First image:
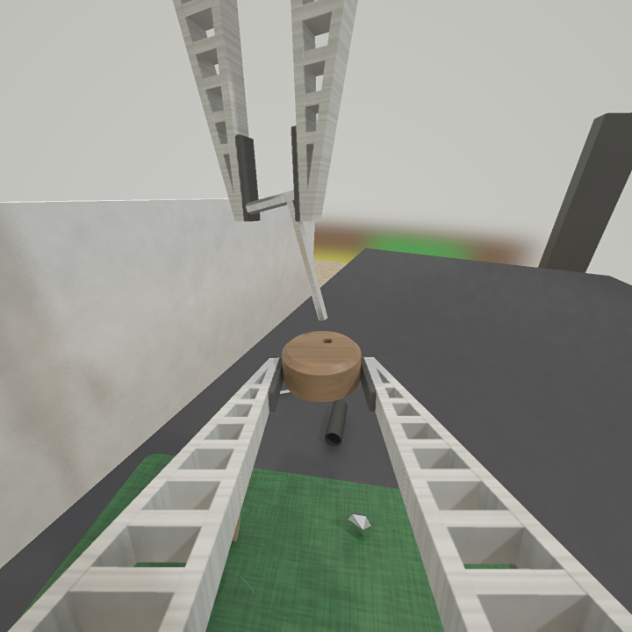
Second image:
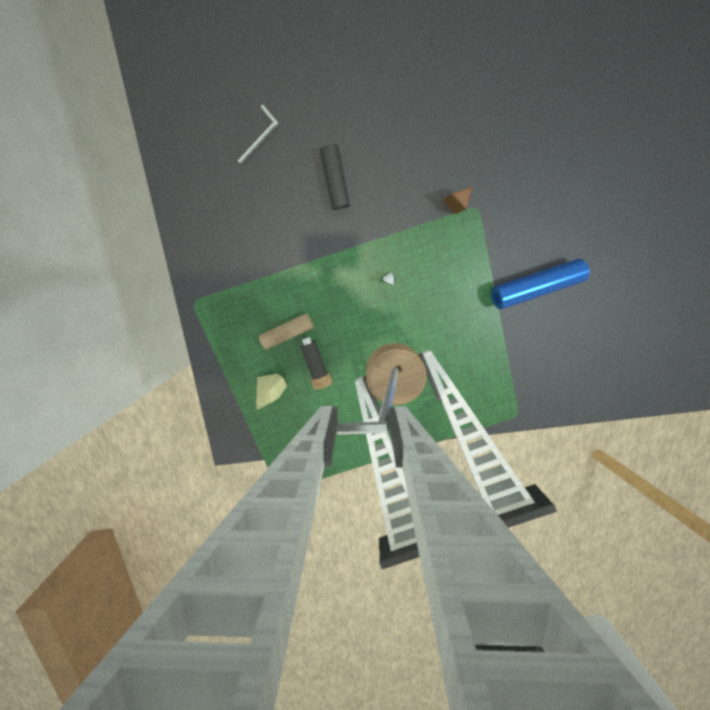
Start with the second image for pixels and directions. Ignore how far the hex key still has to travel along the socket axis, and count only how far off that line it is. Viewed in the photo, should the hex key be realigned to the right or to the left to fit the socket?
Right
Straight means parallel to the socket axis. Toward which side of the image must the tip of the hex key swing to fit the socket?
Left
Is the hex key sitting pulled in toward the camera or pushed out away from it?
Pulled in toward the camera, 3.6 mm.
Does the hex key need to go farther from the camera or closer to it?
Farther from the camera, by 3.6 mm.
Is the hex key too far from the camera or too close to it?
Too close to the camera, by 3.6 mm.
